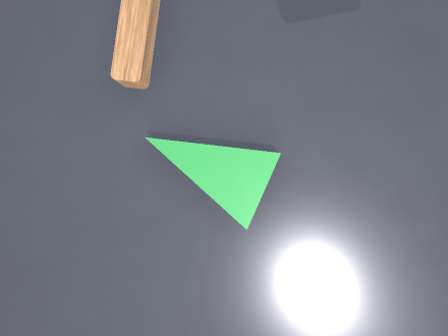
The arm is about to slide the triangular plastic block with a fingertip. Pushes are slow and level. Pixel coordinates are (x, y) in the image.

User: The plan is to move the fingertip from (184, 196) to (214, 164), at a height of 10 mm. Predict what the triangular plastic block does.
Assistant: It slides, and turns clockwise by about 30° (seen from above).
